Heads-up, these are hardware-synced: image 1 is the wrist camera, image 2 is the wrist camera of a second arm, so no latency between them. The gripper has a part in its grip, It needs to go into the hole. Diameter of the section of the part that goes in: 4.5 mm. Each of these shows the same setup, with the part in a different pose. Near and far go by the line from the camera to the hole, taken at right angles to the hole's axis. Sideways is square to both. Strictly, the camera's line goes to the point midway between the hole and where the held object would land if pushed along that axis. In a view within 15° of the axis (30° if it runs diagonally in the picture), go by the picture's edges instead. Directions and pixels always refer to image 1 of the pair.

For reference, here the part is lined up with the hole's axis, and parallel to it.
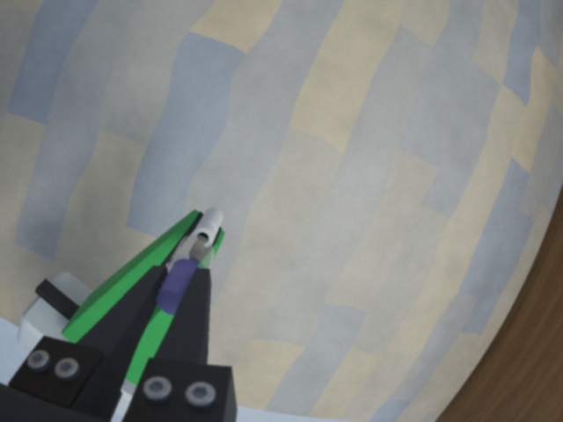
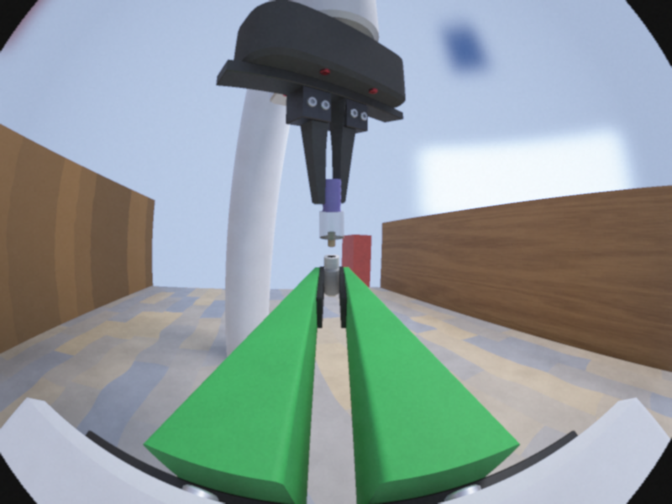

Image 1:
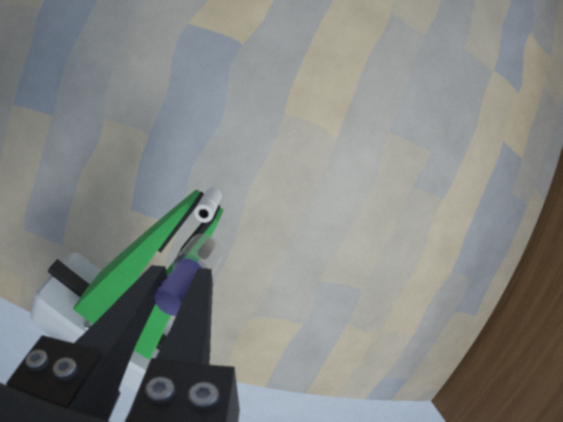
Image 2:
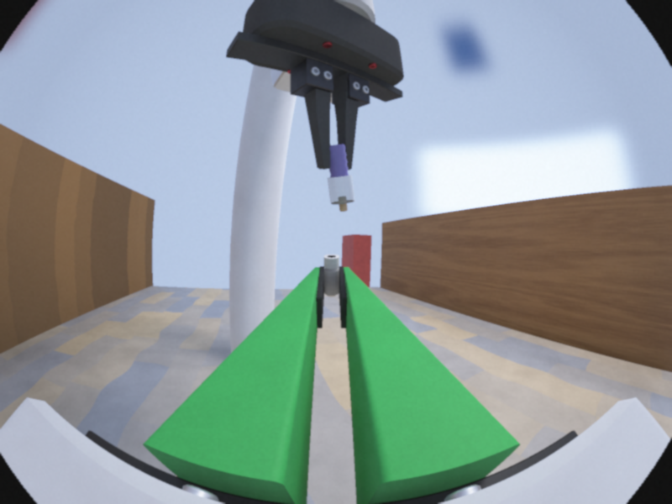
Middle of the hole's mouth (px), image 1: (203, 213)
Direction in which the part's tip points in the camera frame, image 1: [0.18, -0.40, 0.90]
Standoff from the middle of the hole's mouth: 25.2 mm

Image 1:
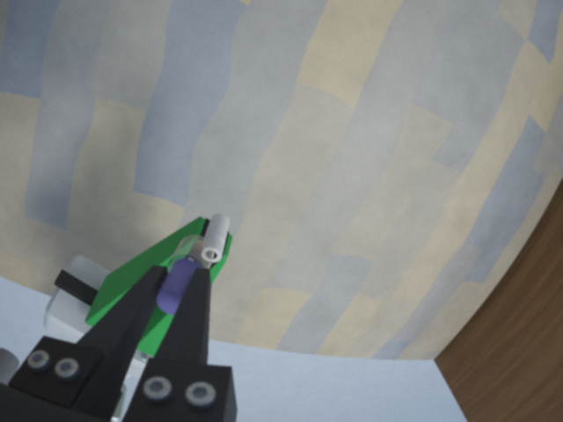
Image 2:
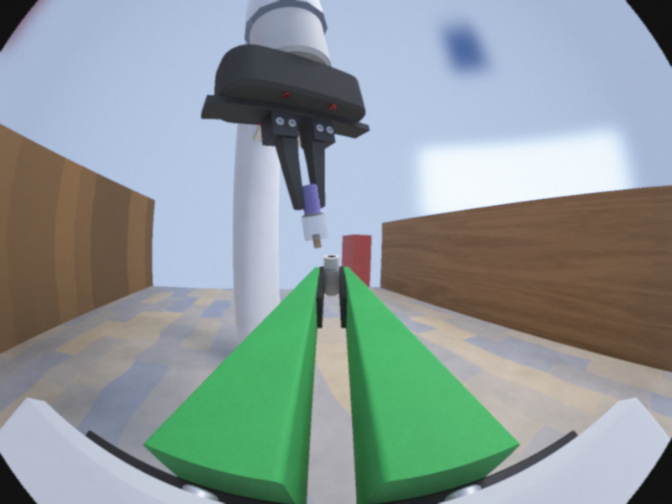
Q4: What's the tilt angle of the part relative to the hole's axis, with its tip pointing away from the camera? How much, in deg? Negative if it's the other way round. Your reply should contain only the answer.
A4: 15
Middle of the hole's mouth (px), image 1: (211, 254)
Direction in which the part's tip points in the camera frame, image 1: [0.03, -0.38, 0.93]
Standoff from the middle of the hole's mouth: 3.5 mm

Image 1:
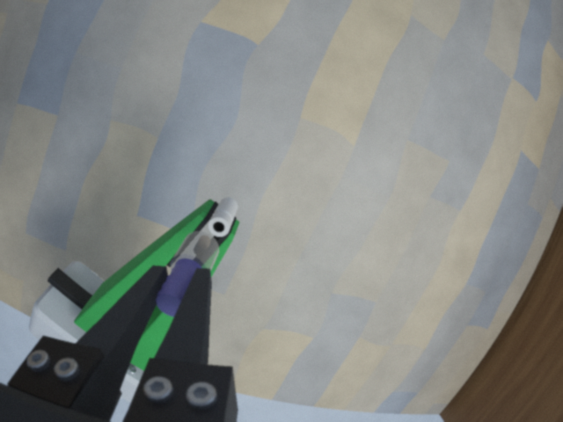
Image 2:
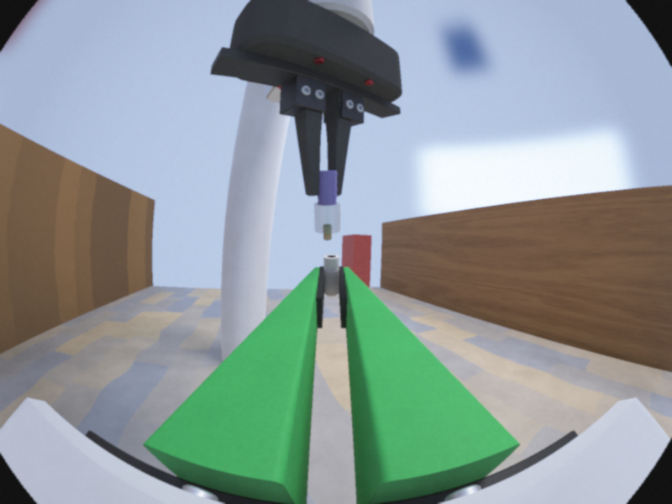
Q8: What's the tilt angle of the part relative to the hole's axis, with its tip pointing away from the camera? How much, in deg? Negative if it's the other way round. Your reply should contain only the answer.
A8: -5
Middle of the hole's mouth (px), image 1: (218, 227)
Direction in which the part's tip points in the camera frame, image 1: [0.11, -0.46, 0.88]
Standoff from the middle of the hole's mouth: 10.2 mm

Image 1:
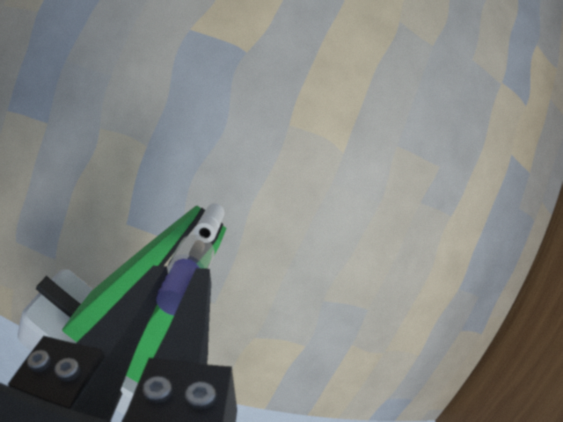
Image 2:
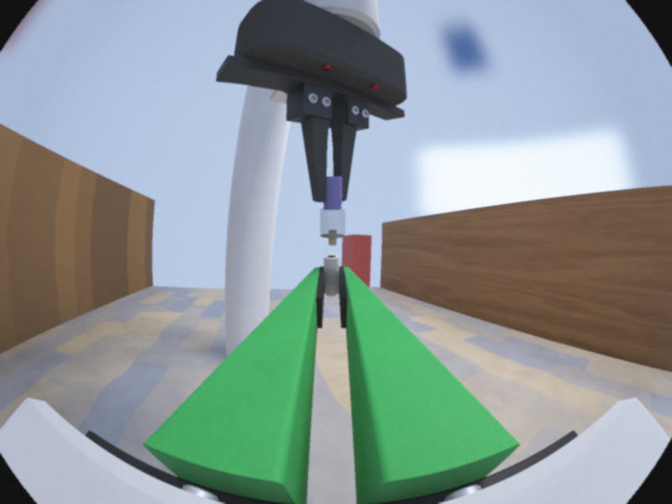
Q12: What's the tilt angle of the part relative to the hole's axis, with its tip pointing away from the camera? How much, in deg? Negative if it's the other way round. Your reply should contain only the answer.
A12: 0
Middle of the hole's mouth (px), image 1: (204, 233)
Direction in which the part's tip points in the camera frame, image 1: [0.03, -0.38, 0.93]
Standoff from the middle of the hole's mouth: 7.1 mm
